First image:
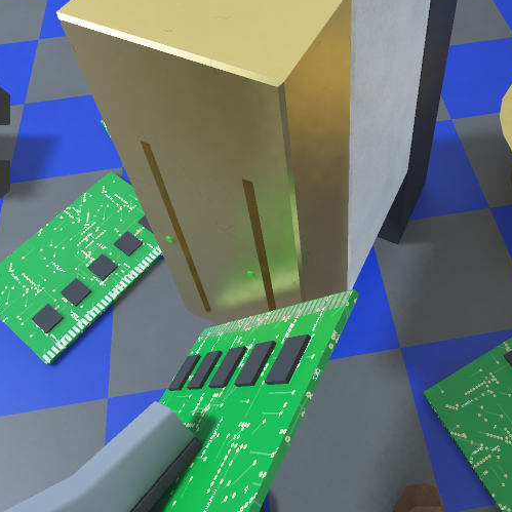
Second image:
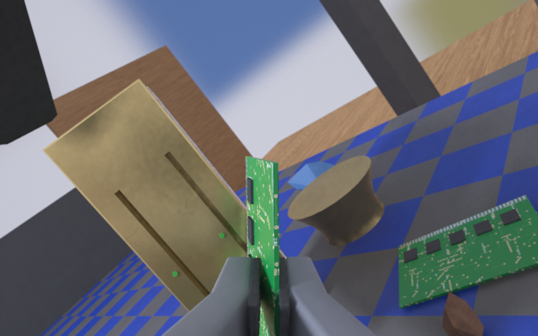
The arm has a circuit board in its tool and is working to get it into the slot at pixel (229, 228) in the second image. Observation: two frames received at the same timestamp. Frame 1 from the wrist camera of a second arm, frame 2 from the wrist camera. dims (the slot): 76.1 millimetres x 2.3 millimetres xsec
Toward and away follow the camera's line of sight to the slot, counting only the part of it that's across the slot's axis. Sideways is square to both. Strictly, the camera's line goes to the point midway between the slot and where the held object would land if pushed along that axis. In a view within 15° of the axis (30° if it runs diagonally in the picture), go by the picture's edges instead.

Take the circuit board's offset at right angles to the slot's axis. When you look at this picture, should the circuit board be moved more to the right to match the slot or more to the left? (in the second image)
left
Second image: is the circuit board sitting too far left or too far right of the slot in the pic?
too far right
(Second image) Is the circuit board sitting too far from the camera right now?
Yes
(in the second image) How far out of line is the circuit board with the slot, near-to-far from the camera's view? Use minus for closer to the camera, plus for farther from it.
+11.2 mm
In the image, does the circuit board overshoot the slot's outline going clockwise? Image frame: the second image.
Yes.
